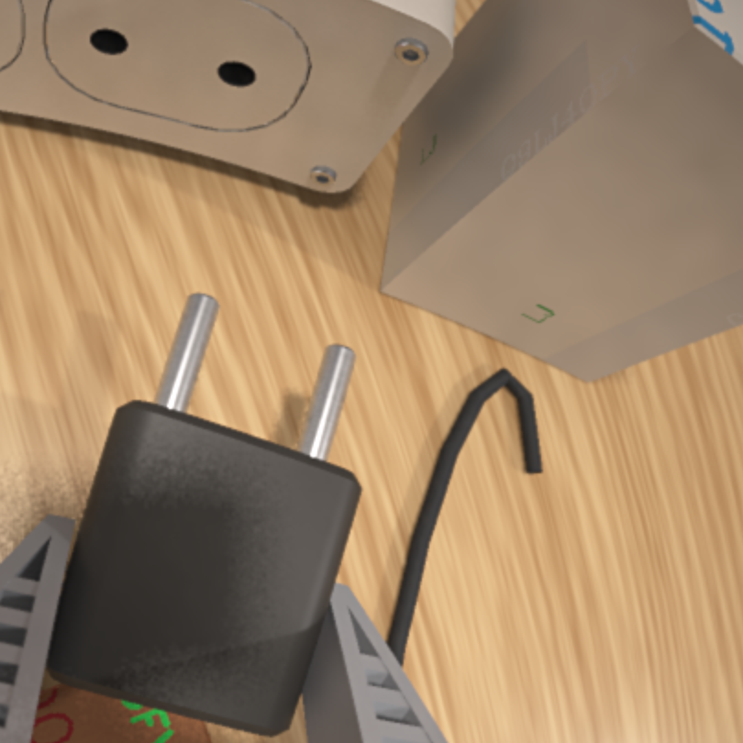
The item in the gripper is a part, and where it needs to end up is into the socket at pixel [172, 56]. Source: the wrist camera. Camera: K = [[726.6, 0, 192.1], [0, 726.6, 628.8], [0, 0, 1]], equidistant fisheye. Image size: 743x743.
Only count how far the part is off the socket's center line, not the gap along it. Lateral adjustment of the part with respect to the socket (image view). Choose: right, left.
Left
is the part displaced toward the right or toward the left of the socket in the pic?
toward the right
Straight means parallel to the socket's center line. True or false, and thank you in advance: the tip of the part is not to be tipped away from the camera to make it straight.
False
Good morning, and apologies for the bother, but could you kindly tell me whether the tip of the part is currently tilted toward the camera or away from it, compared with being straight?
Toward
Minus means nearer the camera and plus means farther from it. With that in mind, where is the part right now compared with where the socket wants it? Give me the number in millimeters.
+4.0 mm
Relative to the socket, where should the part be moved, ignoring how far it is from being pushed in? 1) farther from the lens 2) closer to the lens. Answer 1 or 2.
2
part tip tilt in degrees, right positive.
4
